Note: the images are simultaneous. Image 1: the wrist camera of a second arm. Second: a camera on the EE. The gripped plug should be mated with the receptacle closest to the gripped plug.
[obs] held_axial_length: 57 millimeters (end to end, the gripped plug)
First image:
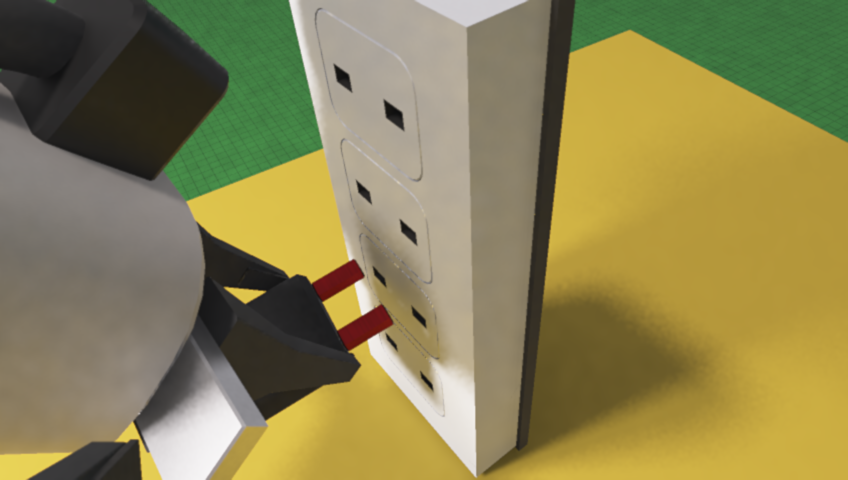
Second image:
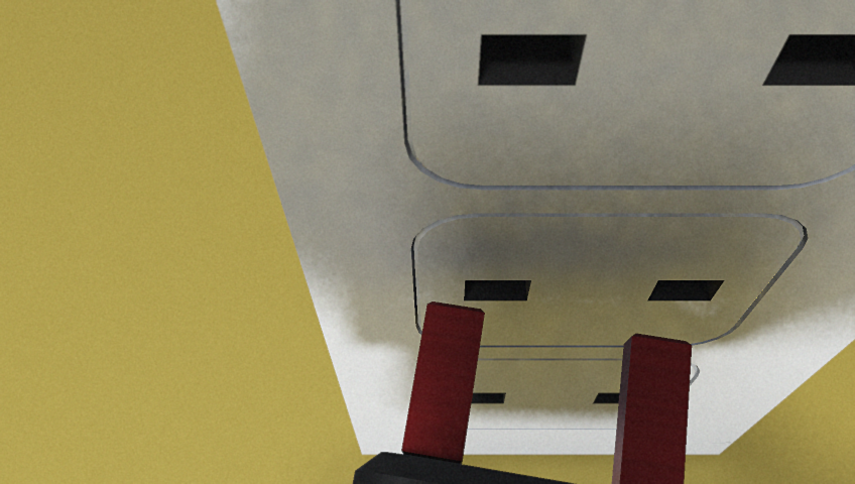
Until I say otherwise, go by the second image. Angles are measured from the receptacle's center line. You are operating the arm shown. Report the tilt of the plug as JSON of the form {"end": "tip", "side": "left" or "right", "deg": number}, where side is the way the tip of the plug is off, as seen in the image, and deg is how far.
{"end": "tip", "side": "right", "deg": 11}
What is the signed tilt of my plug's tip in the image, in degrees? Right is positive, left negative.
11°
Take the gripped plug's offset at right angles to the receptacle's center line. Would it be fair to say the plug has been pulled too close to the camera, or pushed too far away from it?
pulled
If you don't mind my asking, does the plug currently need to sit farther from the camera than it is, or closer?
farther
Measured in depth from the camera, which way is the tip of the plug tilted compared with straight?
Toward the camera
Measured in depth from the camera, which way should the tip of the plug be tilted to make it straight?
Away from the camera
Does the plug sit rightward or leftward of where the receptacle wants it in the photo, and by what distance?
Leftward, 4 mm
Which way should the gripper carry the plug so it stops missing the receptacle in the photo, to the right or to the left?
It should carry it to the right.
